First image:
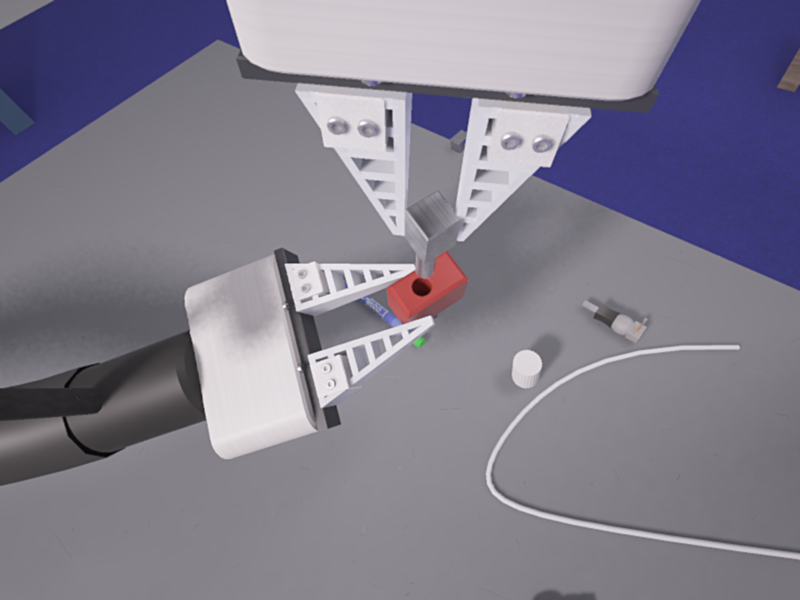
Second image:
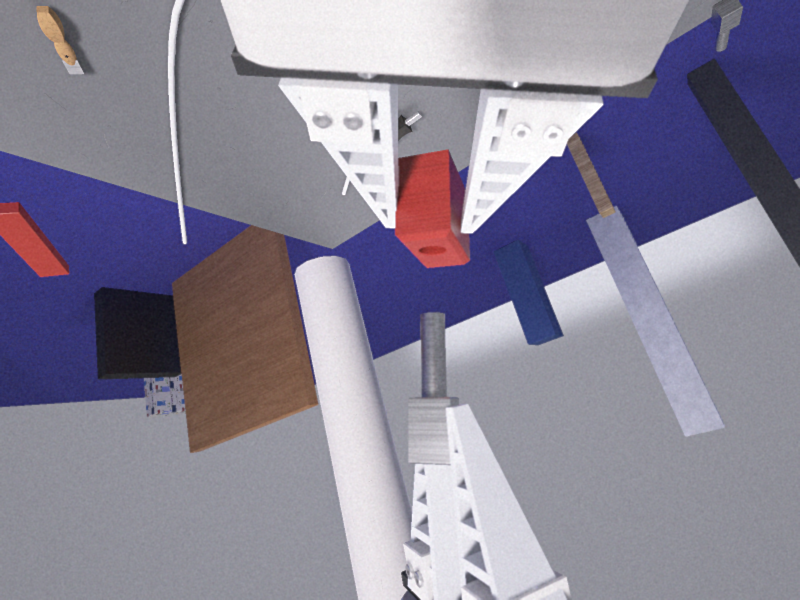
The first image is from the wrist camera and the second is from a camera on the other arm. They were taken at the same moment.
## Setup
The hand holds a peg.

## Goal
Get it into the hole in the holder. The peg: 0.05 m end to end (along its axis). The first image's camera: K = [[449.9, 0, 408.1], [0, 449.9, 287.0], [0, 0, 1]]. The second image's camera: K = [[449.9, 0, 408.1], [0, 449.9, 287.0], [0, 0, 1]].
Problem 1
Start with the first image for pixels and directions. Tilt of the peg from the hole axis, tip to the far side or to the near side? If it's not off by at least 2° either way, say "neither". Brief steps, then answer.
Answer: Tip at [425, 269]
30 mm back along its center line: [429, 239]
If it were straight, that would be at [427, 240]
The difference has a component of 0.9 px to the far side
At about 2.38 px/mm, that's 0.9 / 2.38 = 0.4 mm
Its back end leans asin(0.4 / 30) = 1° that way, so its tip points to the near side
Answer: neither
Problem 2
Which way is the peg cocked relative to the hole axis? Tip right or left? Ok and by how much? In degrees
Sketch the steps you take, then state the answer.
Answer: Tip at [425, 269]
30 mm back along its center line: [429, 239]
If it were straight, that would be at [427, 240]
The difference has a component of 1.4 px right
At about 2.61 px/mm, that's 1.4 / 2.61 = 0.5 mm
Its back end leans asin(0.5 / 30) = 1° that way, so its tip points left
Answer: Left, 1°
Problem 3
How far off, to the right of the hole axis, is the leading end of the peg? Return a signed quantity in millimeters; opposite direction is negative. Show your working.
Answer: Tip at [425, 269], hole at [421, 286]
Gap along the axis ≈ 23.9 mm
Pushed straight in, it lands at [423, 286]
Its miss has a component of 1.4 px right
Scale that way ≈ 2.02 px/mm
Offset = 1.4 / 2.02 = 0.7 mm
Answer: 0.7
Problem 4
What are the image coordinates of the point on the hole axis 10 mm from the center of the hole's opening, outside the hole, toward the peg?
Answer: [422, 279]
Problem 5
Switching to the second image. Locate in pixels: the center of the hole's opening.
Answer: [432, 250]
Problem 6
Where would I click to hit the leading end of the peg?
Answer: [432, 314]
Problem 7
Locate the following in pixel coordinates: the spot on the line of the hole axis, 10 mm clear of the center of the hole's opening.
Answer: [433, 276]
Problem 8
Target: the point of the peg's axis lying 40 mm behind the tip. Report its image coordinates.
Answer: [434, 431]
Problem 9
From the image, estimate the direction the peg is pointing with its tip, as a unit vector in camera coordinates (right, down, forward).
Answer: [-0.01, -0.97, 0.23]
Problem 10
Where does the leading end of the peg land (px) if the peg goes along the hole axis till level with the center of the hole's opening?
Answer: [431, 251]
